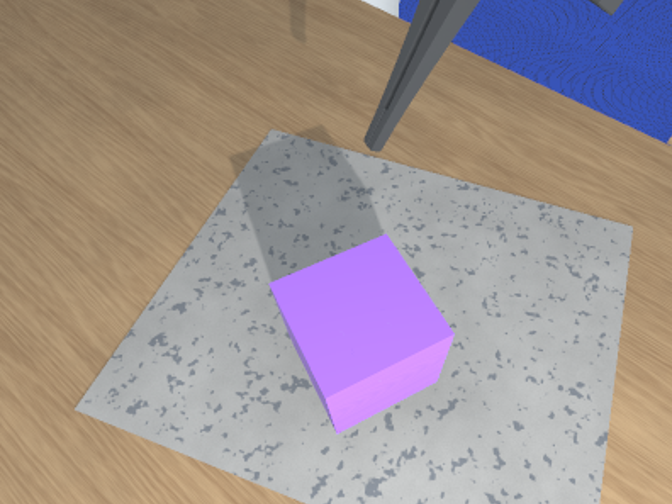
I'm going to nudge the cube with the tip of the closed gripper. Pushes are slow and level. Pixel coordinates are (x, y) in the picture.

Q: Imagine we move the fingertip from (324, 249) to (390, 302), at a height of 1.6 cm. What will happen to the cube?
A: It slides, and turns clockwise by about 20° (seen from above).
